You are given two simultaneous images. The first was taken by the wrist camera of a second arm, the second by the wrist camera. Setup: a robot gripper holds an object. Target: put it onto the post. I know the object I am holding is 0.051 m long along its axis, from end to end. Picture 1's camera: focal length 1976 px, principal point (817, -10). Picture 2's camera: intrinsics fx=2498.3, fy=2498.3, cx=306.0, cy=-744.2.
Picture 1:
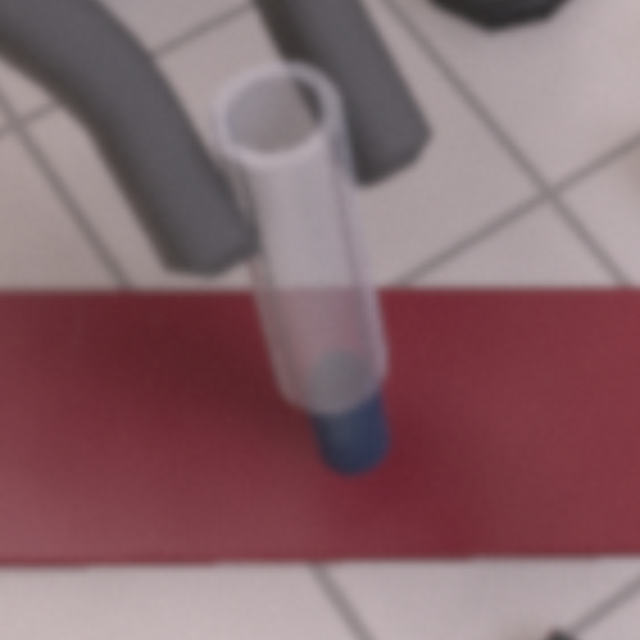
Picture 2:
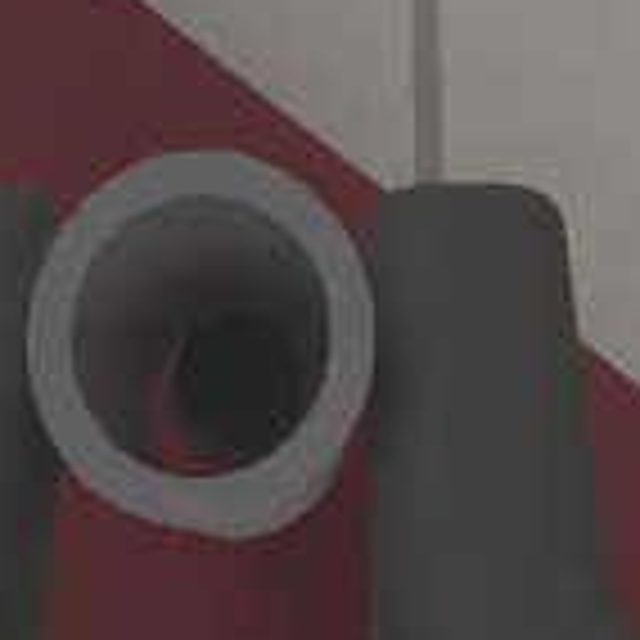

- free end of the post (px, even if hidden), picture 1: (339, 376)
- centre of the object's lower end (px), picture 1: (332, 366)
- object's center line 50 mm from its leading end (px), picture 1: (276, 119)
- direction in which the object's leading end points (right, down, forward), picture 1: [-0.08, 0.62, 0.78]
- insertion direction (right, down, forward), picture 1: [-0.08, 0.62, 0.78]
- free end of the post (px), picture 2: (238, 378)
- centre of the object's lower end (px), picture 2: (236, 408)
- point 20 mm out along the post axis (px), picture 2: (227, 351)
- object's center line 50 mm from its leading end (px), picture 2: (202, 335)
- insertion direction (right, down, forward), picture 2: [0.00, 0.46, 0.89]
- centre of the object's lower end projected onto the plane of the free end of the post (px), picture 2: (236, 408)
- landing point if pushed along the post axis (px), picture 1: (332, 366)

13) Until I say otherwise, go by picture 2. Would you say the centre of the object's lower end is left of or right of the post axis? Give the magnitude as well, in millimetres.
0 mm

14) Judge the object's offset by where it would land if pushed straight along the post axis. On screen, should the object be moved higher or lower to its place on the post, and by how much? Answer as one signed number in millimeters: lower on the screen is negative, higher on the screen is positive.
+1 mm

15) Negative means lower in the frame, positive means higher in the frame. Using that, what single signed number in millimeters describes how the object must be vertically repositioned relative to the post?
+1 mm

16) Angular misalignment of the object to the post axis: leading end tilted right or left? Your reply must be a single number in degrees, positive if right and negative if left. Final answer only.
0

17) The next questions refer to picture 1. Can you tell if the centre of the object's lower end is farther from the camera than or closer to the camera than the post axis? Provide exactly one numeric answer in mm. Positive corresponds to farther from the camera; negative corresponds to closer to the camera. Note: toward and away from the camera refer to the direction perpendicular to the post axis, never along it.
1

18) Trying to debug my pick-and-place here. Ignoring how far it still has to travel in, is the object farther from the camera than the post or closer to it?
Farther
